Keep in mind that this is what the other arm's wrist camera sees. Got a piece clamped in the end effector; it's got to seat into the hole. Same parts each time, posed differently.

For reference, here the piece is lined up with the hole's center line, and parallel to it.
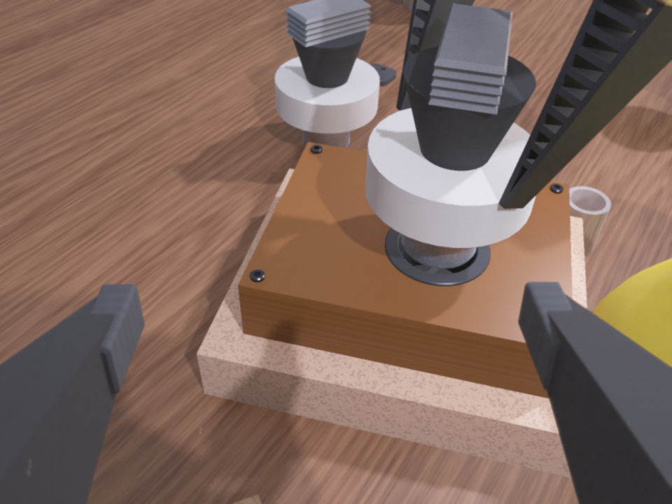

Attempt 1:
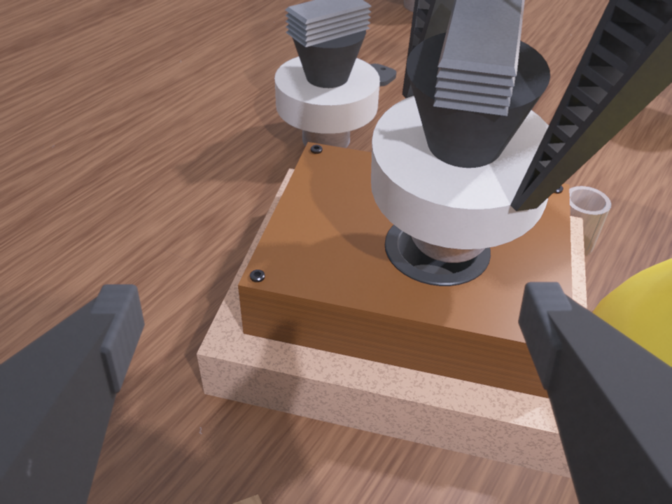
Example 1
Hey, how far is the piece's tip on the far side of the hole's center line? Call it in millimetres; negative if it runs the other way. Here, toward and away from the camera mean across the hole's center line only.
-4

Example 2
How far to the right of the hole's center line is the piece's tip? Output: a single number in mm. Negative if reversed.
+3

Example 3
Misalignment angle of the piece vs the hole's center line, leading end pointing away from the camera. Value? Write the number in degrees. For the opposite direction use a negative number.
+6

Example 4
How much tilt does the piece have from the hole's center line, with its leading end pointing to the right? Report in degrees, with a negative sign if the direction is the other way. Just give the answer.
+1
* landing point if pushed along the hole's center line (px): (445, 254)
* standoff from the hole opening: 10 mm

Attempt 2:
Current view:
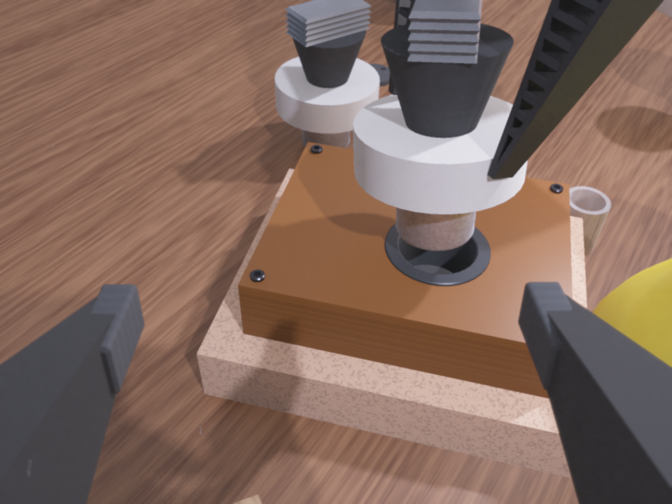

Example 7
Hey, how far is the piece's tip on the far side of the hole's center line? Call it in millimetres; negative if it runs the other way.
-2

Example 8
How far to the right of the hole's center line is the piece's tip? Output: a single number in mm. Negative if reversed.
-2

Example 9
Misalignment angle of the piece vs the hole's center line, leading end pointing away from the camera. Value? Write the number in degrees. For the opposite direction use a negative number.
-7

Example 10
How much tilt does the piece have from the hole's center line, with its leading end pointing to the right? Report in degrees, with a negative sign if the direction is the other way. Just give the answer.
+5
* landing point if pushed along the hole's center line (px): (431, 247)
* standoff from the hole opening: 9 mm

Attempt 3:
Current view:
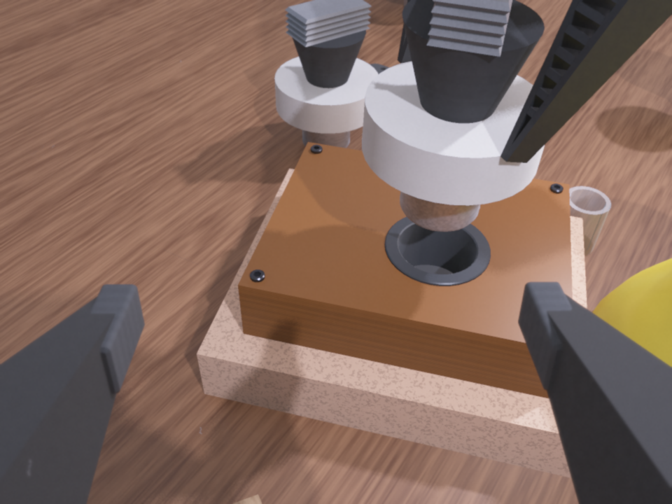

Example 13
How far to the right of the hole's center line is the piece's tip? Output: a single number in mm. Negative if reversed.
-2

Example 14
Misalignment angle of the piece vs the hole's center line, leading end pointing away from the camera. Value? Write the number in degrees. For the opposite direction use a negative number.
+1

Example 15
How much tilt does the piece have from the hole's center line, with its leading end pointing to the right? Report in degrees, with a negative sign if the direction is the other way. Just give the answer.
0
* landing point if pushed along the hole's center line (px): (431, 245)
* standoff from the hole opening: 19 mm

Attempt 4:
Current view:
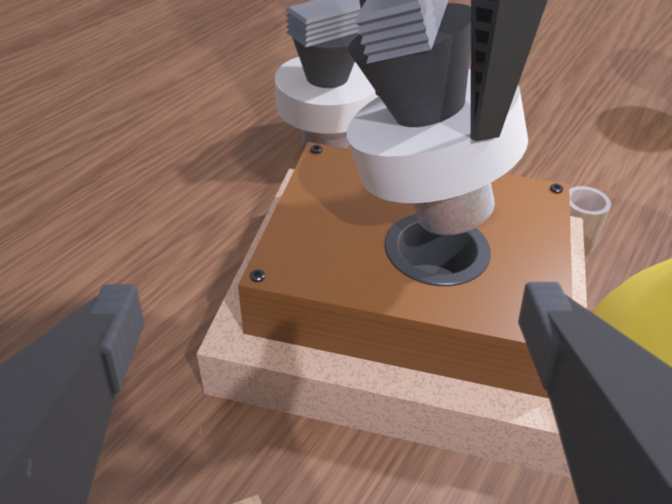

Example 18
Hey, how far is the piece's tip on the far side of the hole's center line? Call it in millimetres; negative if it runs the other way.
+4

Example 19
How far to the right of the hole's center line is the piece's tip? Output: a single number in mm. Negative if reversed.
+4

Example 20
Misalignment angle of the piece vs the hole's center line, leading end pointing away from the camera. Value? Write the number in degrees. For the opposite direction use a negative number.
-3

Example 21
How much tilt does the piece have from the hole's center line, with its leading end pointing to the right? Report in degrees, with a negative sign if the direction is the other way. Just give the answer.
+21
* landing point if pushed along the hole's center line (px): (450, 240)
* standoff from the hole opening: 14 mm

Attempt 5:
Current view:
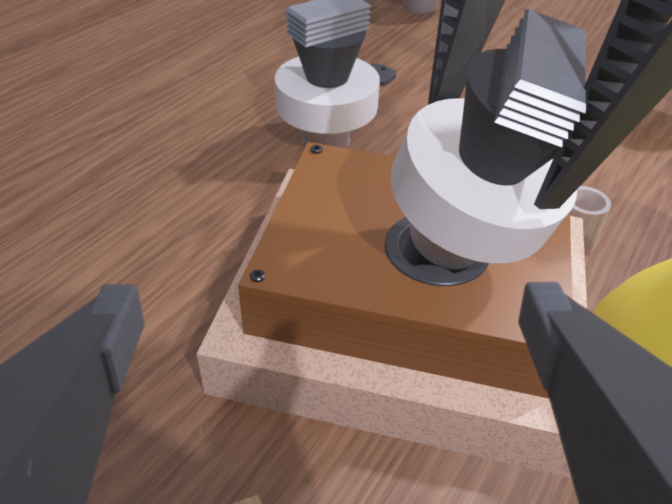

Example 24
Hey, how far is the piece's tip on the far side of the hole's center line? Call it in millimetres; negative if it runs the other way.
-1

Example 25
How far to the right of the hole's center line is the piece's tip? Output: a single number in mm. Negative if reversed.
+2

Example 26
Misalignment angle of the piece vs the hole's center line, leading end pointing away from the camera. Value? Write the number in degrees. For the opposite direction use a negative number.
+5

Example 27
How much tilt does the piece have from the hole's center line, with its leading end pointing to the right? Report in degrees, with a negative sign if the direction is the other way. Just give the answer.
-14
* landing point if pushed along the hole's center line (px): (443, 248)
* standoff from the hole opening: 5 mm

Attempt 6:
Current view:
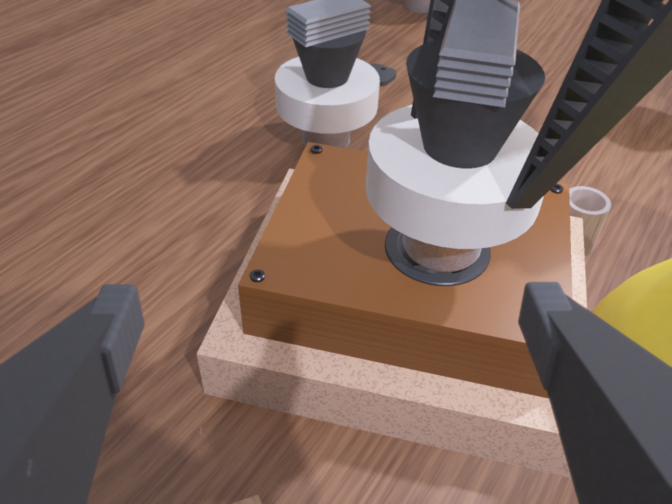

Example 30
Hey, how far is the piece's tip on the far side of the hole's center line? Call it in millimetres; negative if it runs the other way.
-7

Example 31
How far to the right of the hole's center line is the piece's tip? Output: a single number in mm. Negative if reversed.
+1

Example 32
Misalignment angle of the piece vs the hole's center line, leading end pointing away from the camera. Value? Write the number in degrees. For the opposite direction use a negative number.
-1

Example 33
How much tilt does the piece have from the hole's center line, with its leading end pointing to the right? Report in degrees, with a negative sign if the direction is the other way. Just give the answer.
0
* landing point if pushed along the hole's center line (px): (438, 259)
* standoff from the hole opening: 7 mm

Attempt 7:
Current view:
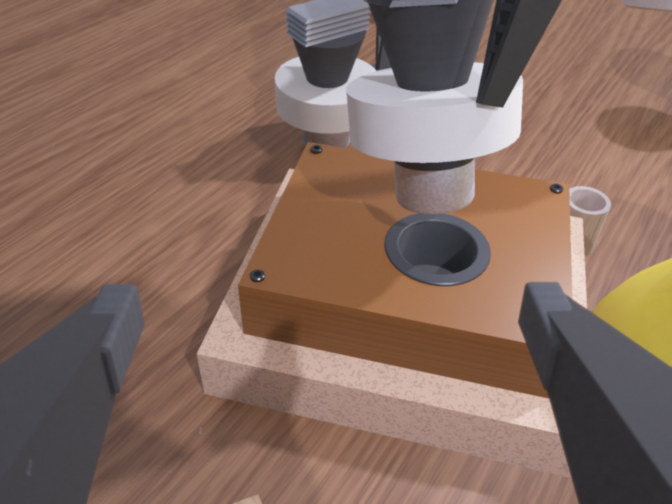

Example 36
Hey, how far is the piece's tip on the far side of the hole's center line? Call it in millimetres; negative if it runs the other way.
+5

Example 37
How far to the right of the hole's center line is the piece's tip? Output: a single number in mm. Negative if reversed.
-4

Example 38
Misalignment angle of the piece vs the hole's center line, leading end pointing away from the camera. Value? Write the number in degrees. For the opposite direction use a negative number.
-14

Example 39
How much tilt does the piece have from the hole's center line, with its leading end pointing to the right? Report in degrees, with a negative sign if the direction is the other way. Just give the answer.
+10
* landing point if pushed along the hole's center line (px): (428, 235)
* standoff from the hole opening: 19 mm
